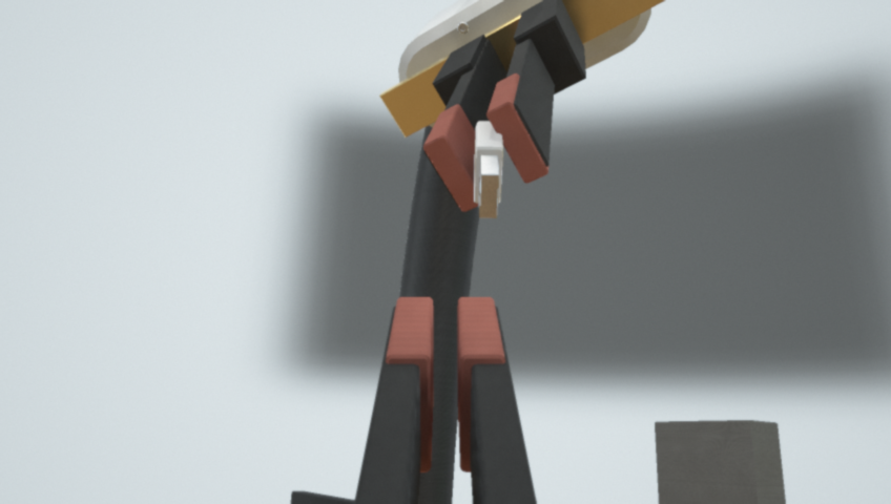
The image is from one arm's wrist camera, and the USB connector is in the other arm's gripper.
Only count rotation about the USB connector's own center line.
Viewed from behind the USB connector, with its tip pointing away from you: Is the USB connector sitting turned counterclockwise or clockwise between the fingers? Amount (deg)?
32° counterclockwise
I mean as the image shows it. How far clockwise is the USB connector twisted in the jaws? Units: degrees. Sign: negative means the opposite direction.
+32
